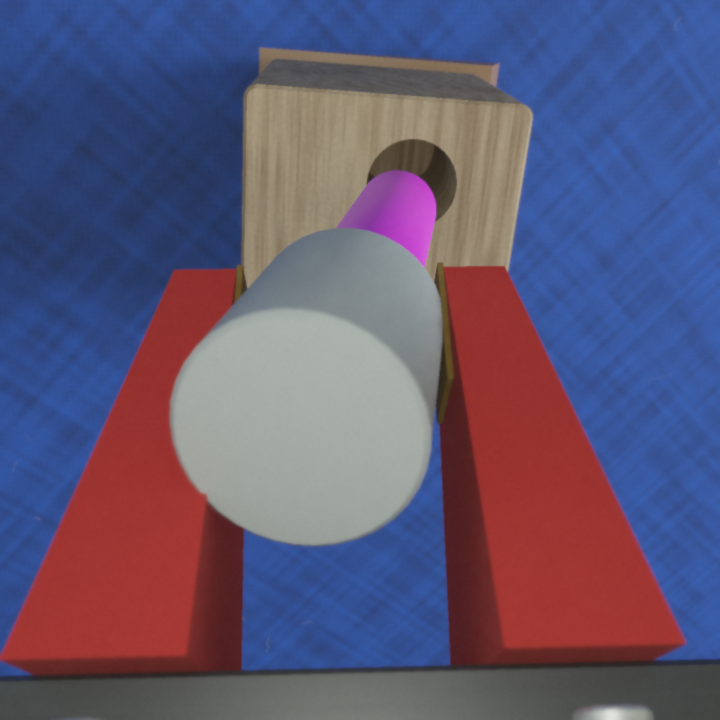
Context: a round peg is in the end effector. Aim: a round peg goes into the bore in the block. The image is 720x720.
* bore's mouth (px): [411, 185]
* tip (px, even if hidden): [397, 209]
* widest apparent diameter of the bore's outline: 92 px
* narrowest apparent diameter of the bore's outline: 88 px
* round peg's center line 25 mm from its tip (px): [382, 243]
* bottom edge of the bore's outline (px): [410, 229]
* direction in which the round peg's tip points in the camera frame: [0.13, -0.38, 0.92]
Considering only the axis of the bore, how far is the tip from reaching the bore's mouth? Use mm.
Unclear when looking along the axis: roughly 7 to 24 mm. A side view would help.
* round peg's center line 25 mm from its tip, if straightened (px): [408, 250]
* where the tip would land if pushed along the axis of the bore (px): [391, 189]
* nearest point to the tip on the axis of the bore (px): [419, 204]
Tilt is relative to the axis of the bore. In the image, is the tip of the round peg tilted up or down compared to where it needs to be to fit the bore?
down
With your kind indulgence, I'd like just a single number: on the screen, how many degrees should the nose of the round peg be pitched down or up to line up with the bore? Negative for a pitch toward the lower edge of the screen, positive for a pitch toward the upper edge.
+3°
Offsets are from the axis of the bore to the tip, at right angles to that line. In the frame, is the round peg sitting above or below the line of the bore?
Below
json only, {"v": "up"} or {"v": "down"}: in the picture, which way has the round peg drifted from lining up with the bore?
{"v": "down"}
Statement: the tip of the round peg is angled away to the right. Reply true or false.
true
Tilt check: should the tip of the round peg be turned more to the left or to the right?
left
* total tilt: 10°
